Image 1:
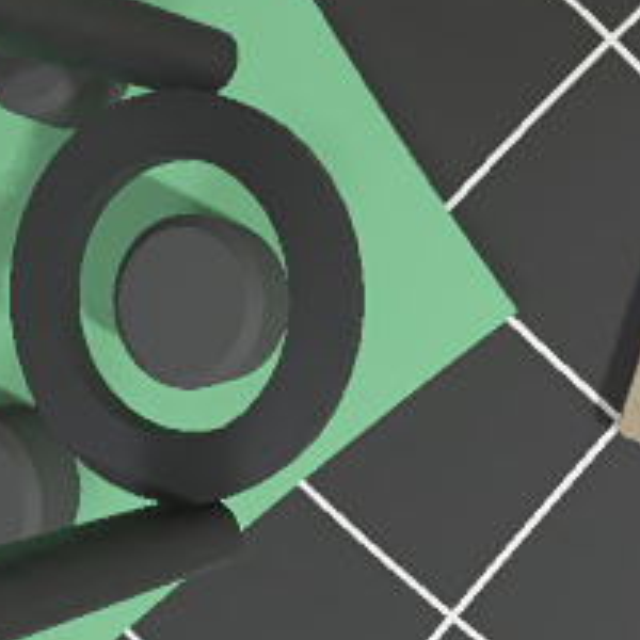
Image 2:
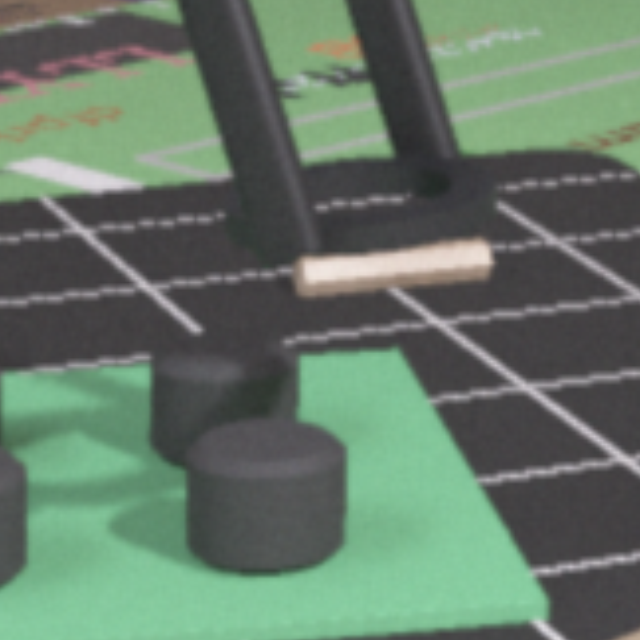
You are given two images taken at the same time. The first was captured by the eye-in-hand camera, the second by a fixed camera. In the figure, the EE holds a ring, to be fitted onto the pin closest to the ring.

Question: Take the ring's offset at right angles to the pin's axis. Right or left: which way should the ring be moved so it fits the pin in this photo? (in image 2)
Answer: left

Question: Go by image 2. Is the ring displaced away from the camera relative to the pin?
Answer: No

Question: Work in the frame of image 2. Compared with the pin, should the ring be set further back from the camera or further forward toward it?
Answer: Further back

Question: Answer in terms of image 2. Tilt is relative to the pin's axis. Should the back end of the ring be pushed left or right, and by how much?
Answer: Right, 4.3°
